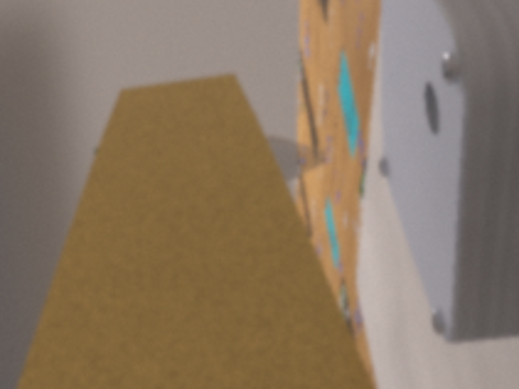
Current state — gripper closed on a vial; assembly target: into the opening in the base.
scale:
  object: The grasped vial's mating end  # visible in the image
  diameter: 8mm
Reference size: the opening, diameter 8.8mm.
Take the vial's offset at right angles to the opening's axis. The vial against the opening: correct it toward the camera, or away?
away
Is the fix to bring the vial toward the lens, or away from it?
Away from the lens, 9 mm.
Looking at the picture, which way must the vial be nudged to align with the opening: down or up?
Up
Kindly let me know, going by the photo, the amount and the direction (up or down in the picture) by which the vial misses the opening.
Down, 5 mm
